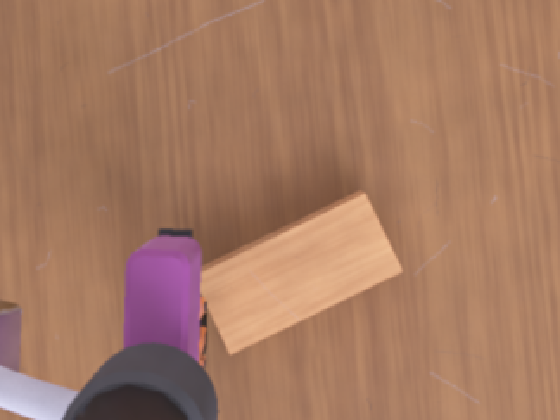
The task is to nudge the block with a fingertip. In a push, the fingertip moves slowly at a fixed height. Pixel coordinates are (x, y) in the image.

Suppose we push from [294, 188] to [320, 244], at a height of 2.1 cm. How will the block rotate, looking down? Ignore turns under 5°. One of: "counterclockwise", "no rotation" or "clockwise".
clockwise
